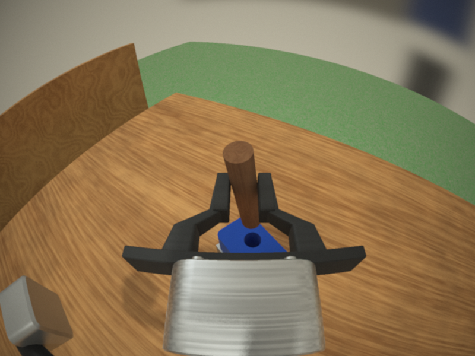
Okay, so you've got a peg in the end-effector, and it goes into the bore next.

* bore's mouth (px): (252, 239)
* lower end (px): (251, 219)
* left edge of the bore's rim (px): (243, 239)
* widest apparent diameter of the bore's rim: 17 px
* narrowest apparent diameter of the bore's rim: 15 px
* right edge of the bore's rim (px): (261, 240)
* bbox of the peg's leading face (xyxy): [241, 211, 261, 228]
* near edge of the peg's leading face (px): (250, 228)
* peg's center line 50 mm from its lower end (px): (243, 179)
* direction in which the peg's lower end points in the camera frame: [0.11, 0.60, 0.79]
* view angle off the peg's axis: 26°
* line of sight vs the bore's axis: 28°
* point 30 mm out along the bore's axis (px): (253, 221)
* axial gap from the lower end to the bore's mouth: 33.5 mm
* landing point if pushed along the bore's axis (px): (250, 241)

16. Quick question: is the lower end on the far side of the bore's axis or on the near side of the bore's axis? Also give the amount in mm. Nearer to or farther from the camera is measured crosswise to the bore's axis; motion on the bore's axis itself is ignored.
near side, 1.3 mm

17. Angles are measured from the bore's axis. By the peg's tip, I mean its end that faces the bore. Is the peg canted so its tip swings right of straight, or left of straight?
Right

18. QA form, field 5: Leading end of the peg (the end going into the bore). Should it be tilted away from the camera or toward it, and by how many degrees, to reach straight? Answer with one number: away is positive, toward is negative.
-8°

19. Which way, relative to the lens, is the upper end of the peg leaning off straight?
Toward the lens
